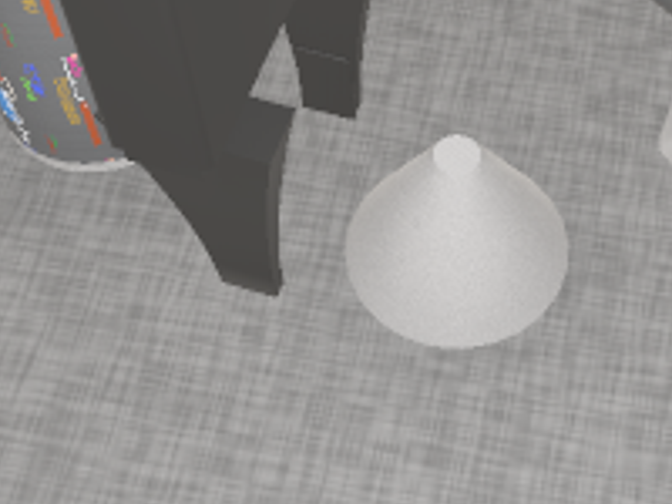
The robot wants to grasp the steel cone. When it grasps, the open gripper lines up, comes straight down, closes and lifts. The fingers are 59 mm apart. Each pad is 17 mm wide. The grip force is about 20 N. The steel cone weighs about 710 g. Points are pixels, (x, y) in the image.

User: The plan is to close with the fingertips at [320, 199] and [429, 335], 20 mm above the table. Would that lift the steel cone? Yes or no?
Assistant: No
